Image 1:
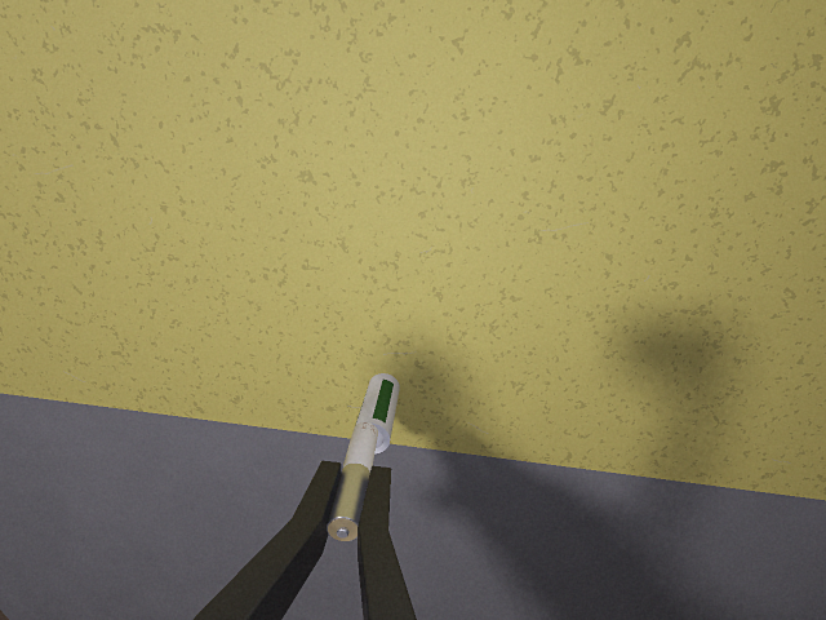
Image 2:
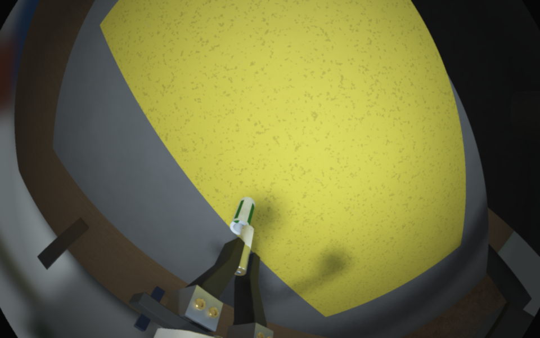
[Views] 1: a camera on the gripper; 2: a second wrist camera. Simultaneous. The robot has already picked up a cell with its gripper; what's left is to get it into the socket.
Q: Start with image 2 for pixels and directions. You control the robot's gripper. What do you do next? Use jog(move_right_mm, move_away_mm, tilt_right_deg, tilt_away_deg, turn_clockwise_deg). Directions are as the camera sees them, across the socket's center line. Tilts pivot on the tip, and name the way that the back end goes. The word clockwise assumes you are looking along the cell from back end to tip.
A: jog(-7.2, 10.3, -2, -1, 0)
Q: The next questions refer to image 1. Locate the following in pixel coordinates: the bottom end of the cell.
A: [365, 431]
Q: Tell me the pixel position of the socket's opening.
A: [371, 438]
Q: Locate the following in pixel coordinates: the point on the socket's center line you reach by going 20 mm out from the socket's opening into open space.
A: [362, 473]
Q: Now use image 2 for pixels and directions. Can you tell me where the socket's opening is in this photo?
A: [239, 227]
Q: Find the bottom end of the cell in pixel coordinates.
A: [247, 229]
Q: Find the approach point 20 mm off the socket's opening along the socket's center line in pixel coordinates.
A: [234, 242]
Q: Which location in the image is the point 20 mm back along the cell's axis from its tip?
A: [243, 246]
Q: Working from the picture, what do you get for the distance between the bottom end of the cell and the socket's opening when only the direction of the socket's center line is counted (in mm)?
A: 10.4
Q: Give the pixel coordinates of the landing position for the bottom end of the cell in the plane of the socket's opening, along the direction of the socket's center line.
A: [249, 221]
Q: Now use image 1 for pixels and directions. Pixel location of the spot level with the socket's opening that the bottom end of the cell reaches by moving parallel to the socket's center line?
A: [370, 415]
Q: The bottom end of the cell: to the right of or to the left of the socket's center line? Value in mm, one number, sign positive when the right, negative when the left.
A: -3.0
